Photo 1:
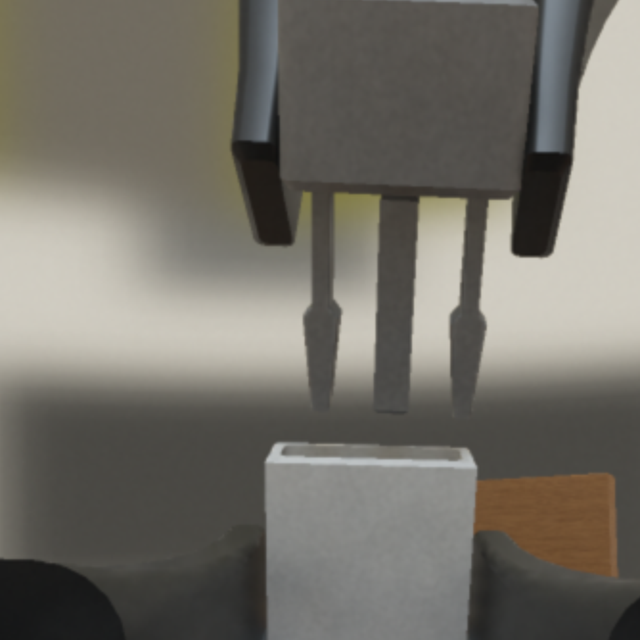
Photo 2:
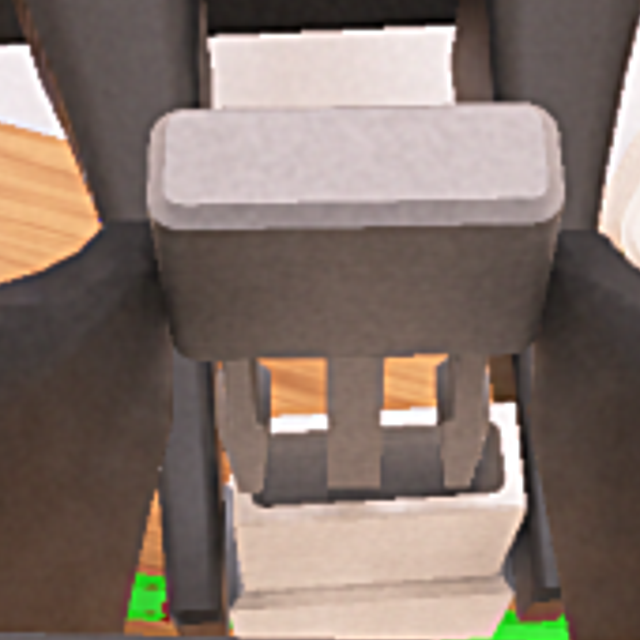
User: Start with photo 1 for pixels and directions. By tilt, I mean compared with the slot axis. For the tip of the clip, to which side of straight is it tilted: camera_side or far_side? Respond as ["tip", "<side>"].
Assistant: ["tip", "far_side"]

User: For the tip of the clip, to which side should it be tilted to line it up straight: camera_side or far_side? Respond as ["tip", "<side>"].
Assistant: ["tip", "camera_side"]

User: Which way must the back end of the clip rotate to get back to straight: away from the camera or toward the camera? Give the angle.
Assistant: Away from the camera, 9°

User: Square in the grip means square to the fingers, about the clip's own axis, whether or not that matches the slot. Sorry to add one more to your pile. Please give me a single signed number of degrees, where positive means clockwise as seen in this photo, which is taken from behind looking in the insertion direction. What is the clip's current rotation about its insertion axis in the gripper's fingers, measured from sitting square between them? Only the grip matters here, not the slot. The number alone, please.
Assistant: -3

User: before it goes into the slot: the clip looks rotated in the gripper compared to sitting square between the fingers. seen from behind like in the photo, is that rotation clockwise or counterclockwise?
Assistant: counterclockwise

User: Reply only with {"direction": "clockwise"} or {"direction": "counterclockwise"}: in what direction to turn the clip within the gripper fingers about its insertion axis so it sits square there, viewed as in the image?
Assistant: {"direction": "clockwise"}

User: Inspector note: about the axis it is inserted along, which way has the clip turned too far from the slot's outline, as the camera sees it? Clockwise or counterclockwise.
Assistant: clockwise

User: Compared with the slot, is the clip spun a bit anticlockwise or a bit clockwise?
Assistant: clockwise

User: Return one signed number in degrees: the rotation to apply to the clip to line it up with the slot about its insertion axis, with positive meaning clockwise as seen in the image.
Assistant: -2

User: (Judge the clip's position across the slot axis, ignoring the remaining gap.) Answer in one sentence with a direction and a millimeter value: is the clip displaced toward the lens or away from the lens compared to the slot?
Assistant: It is displaced 1 mm away from the lens.

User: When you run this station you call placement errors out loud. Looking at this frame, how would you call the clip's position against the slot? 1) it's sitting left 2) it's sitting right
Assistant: 2
